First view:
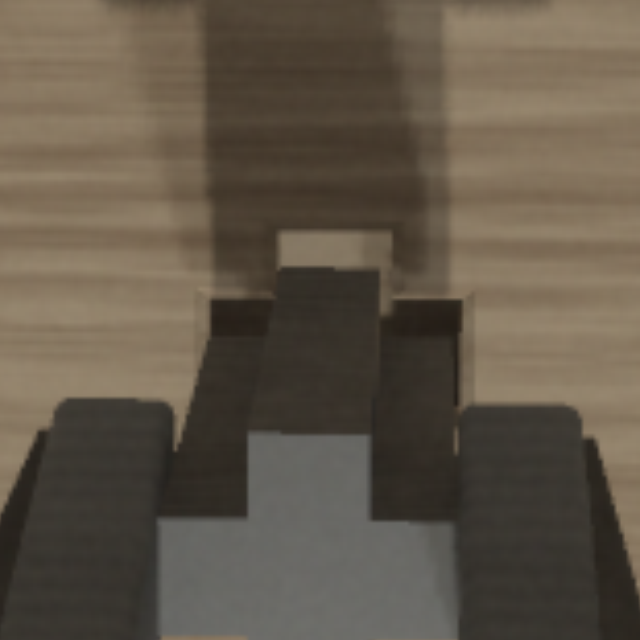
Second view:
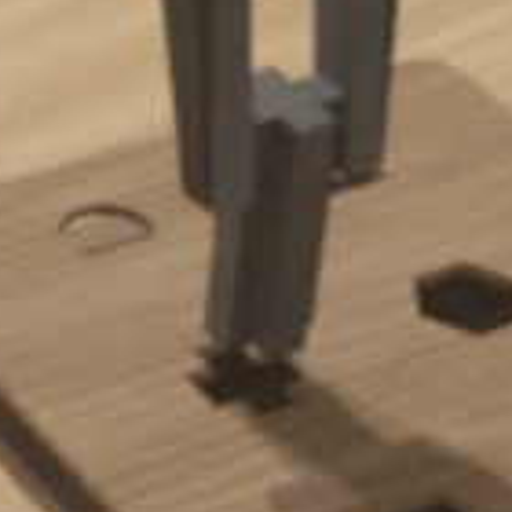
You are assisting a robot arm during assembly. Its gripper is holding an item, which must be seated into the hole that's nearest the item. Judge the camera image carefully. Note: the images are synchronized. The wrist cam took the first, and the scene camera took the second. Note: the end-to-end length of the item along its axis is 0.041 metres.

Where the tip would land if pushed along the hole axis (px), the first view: (334, 351)
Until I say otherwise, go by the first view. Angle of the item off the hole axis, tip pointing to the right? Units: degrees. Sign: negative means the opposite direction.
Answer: 0
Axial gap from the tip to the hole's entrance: 9.3 mm
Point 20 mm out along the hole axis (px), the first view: (324, 434)
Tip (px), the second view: (258, 327)
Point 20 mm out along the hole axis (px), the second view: (263, 268)
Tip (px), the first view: (330, 385)
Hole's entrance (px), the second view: (250, 374)
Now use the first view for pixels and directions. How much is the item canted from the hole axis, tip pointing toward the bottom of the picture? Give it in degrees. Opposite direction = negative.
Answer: 0
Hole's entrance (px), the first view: (334, 357)
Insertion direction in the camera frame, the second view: [-0.04, 0.71, 0.70]
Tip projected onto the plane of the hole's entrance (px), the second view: (252, 375)
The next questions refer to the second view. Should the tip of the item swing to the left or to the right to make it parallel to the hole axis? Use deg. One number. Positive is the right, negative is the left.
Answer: 0
